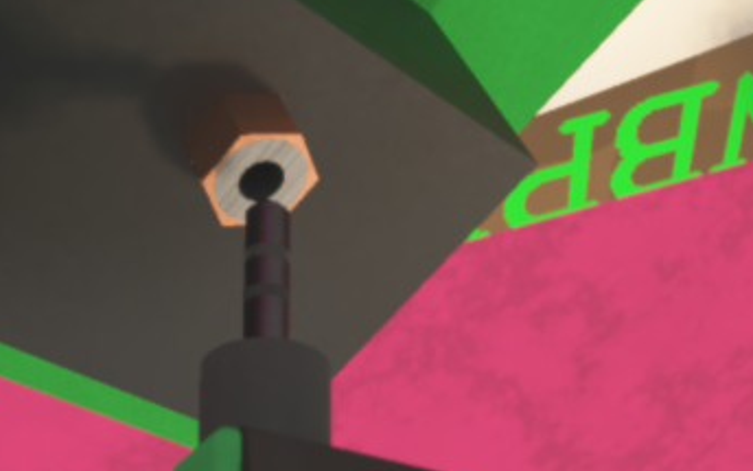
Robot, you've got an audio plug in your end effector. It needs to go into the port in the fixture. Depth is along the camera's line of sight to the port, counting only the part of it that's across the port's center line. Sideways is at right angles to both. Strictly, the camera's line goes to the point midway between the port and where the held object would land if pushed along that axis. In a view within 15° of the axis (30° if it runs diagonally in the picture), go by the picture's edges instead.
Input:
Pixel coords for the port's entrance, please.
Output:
(261, 180)
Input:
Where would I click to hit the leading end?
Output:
(267, 208)
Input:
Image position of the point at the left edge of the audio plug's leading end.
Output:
(252, 210)
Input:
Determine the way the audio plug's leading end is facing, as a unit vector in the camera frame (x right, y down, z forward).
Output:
[0.00, -0.92, 0.39]
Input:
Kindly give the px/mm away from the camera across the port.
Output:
9.6
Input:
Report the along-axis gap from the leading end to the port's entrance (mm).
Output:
4.4 mm
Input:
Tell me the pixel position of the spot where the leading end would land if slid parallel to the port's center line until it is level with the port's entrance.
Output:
(250, 175)
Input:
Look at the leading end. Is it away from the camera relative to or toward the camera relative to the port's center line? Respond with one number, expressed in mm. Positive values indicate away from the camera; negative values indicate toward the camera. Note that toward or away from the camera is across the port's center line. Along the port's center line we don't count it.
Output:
-1.0
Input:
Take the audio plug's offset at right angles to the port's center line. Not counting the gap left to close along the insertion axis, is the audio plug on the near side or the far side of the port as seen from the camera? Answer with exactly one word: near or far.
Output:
near
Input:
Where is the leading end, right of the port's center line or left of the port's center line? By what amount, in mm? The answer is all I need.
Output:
Left, 0.6 mm
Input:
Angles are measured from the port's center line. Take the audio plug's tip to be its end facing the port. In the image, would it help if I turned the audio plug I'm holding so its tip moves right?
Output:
No
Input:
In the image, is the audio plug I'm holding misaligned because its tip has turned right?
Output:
Yes
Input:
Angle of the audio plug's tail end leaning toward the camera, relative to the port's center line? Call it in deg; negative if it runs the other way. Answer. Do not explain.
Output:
-11
